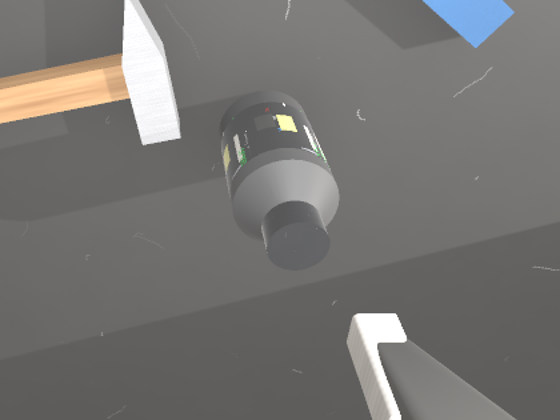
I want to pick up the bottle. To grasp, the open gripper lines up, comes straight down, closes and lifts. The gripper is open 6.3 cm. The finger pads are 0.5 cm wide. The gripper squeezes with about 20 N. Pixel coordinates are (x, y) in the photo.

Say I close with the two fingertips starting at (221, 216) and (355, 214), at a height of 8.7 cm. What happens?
It's held firmly, and lifts cleanly.
